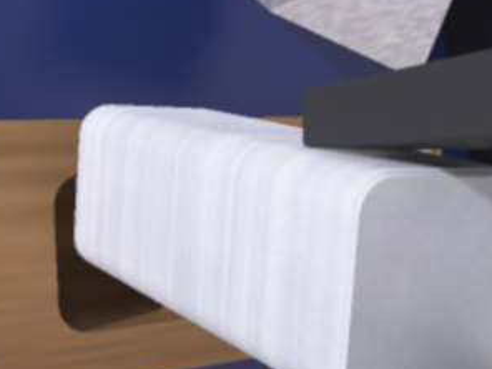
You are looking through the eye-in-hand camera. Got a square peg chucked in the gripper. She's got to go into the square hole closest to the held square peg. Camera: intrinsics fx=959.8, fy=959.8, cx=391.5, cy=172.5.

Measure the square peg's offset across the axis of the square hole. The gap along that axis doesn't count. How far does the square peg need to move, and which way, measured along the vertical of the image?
11.9 mm toward the bottom

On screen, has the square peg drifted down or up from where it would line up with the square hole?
Up

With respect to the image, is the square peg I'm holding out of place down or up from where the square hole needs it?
up

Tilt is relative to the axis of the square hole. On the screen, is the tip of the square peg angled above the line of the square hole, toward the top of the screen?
Yes

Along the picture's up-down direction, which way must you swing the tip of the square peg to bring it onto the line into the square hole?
Downward

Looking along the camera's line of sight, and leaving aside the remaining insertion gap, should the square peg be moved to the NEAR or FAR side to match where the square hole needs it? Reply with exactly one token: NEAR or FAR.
FAR

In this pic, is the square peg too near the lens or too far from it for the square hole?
Too near

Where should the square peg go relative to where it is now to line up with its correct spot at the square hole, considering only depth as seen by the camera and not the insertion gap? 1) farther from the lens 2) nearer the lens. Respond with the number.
1

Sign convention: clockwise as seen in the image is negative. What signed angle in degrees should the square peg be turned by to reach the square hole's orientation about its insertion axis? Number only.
3

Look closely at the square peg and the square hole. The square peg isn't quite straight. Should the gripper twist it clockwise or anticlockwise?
anticlockwise

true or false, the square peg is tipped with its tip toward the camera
true

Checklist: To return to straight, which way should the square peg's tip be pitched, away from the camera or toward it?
The tip should be pitched 3° away from the camera.

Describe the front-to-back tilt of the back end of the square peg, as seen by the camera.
Leaning away from the camera
